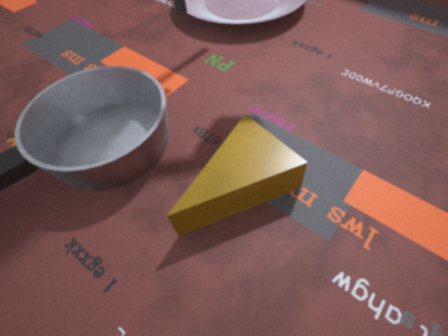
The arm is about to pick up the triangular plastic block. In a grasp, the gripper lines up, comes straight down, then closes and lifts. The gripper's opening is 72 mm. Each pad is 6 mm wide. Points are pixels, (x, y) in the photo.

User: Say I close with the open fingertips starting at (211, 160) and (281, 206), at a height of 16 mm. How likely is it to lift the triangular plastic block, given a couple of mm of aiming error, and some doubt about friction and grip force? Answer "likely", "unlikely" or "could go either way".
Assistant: likely
